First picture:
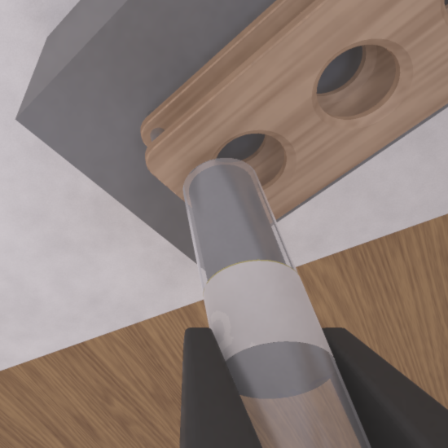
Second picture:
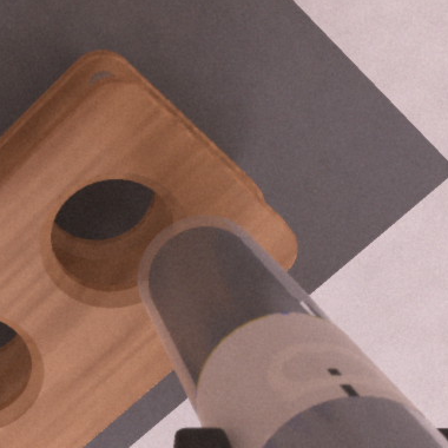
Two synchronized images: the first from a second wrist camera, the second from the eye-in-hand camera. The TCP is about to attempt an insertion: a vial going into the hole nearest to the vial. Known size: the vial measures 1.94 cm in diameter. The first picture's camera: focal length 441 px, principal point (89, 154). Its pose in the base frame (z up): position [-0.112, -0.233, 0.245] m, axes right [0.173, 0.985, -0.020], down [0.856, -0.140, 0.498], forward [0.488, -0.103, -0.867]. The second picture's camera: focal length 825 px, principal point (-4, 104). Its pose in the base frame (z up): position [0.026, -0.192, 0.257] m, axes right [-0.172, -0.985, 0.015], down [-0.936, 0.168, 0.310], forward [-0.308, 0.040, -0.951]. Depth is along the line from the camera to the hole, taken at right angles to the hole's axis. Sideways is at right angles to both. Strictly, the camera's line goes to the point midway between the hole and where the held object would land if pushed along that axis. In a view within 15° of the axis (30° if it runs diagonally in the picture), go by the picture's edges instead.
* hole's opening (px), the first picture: (252, 168)
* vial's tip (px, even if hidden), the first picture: (219, 184)
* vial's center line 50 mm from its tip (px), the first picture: (275, 369)
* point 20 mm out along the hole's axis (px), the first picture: (276, 211)
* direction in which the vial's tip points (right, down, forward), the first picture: [0.04, -0.59, 0.80]
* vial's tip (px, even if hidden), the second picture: (199, 273)
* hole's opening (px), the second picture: (114, 242)
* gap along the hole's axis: 9 mm
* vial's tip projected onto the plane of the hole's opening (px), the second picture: (185, 244)
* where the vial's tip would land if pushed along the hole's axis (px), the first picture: (211, 166)
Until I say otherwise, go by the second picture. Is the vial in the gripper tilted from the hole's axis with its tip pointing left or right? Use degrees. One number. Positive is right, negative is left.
-4
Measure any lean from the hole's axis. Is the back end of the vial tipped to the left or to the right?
right
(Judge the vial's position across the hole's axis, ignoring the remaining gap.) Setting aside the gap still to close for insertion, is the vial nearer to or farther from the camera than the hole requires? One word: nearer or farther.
farther
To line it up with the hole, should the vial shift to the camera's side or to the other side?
the camera's side
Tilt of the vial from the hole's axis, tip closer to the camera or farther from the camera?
farther
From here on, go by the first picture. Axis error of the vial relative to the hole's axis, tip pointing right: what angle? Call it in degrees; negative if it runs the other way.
+4
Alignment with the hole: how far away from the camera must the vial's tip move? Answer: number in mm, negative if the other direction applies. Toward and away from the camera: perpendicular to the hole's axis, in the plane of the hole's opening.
+6
